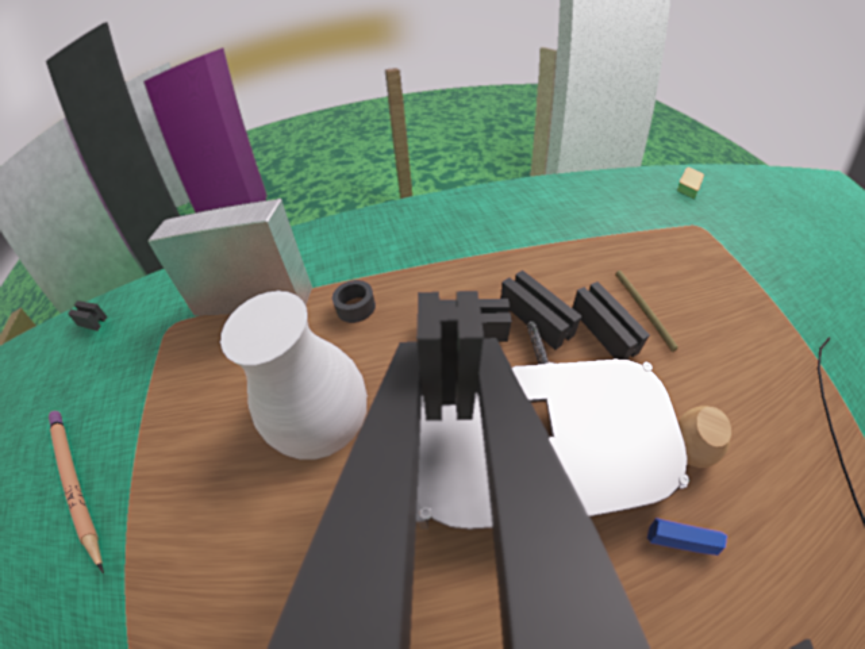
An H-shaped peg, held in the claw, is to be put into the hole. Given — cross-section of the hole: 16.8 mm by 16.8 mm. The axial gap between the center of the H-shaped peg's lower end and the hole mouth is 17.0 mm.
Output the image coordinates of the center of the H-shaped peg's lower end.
[448, 400]
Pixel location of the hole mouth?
[529, 418]
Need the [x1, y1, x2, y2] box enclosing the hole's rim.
[506, 397, 553, 440]
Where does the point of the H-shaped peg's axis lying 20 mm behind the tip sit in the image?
[448, 366]
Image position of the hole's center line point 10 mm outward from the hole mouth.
[534, 406]
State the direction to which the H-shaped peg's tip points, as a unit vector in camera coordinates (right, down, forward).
[0.03, 0.66, 0.75]
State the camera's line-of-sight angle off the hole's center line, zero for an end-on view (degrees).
28
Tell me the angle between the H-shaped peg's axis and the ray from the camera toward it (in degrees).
29
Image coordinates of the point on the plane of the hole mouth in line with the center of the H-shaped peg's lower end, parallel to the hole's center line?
[449, 422]
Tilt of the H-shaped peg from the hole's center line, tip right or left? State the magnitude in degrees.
1 degree left
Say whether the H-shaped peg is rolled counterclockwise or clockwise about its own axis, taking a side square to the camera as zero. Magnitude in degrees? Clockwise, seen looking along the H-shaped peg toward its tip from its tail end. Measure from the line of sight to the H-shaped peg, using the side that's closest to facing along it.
2 degrees counterclockwise
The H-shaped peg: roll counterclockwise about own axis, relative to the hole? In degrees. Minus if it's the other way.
0
